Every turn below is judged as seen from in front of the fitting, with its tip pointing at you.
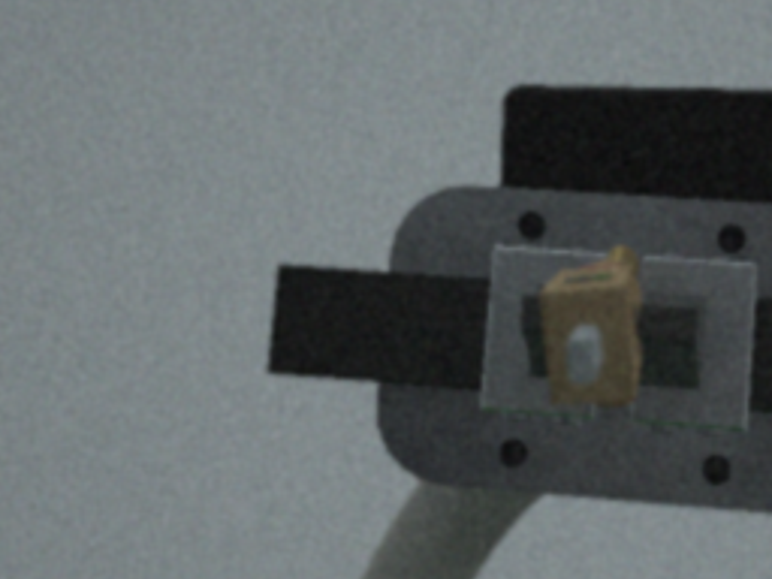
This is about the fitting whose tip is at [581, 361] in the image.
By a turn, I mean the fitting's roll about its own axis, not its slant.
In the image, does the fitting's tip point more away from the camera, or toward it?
toward
